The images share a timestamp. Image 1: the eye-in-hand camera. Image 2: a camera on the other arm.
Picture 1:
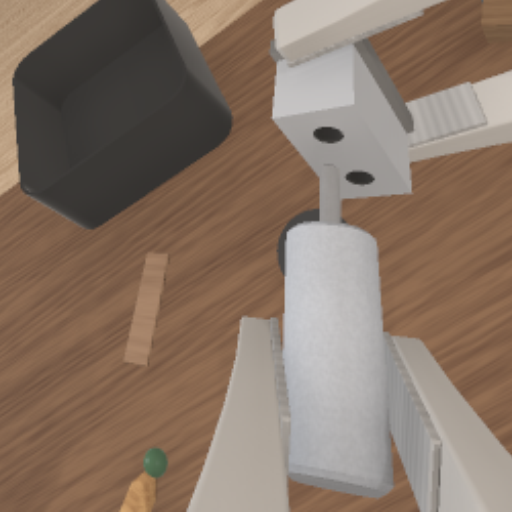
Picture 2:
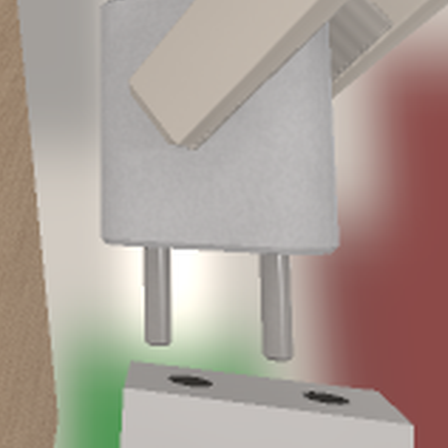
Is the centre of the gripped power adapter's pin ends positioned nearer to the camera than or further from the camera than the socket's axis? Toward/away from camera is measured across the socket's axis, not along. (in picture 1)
further
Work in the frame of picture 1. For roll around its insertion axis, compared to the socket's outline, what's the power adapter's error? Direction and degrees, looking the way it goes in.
Clockwise 22°
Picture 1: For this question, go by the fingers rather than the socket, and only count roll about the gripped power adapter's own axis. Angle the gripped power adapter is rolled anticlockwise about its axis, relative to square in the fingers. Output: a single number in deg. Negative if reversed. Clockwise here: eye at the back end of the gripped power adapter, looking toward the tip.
8
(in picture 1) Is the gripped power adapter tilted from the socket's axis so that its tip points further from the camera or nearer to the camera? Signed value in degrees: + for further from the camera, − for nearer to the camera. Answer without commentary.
-4
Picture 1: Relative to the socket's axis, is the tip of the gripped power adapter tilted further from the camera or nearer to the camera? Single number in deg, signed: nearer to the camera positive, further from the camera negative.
4
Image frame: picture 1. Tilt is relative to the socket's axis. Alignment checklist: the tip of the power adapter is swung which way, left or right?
left
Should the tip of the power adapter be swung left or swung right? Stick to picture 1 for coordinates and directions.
It should be swung right.
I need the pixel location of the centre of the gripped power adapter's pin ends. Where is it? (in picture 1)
(329, 186)
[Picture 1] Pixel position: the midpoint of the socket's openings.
(344, 157)
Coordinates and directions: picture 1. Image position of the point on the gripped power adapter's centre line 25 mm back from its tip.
(331, 298)
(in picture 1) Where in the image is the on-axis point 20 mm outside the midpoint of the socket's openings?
(344, 242)
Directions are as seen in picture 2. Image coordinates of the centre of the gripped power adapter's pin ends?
(215, 351)
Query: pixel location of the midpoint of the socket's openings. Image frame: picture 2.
(256, 389)
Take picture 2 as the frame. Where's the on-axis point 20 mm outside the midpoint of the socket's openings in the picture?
(262, 248)
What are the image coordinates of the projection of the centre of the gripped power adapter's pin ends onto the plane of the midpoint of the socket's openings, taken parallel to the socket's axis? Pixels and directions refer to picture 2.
(214, 375)
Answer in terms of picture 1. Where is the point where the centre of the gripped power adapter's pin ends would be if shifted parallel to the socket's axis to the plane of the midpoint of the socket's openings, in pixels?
(329, 172)
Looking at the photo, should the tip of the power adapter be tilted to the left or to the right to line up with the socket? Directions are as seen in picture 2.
To the left.
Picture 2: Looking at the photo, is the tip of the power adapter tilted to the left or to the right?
To the right.
